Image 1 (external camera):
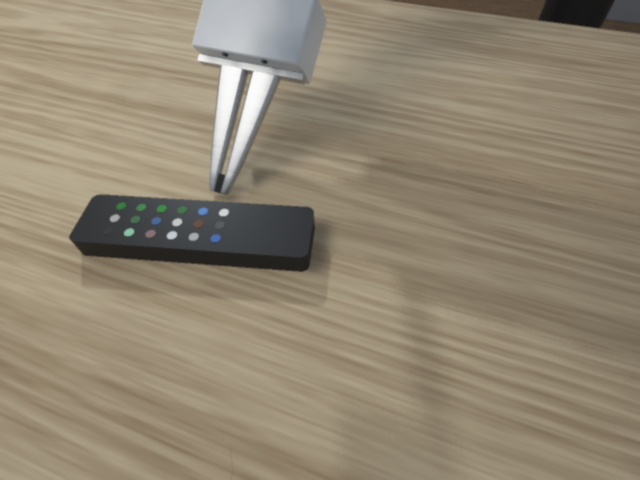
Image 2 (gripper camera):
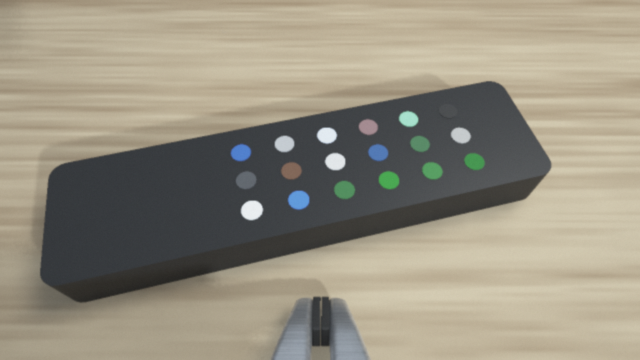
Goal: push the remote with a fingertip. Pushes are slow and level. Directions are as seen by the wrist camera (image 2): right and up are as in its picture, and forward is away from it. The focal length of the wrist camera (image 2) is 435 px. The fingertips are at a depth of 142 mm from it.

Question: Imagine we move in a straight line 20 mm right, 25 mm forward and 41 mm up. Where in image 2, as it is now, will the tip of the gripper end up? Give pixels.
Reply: [373, 180]

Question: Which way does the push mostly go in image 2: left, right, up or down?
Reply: up

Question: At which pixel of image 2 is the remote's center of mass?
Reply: [303, 182]

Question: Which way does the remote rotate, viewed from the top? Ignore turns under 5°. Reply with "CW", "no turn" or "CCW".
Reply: CCW

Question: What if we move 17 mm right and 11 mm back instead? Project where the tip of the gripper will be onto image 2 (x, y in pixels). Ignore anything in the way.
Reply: [378, 315]
